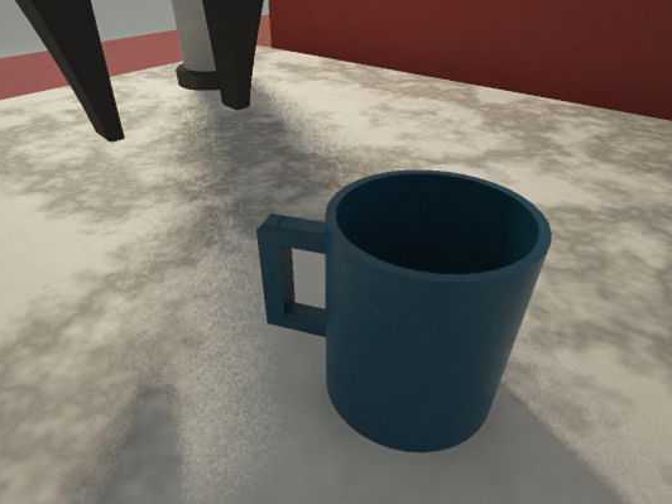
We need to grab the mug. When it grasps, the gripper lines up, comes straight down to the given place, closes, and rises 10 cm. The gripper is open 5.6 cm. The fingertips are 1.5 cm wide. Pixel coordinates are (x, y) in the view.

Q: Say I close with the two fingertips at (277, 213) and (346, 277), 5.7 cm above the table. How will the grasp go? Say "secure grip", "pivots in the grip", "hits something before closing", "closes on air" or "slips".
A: hits something before closing
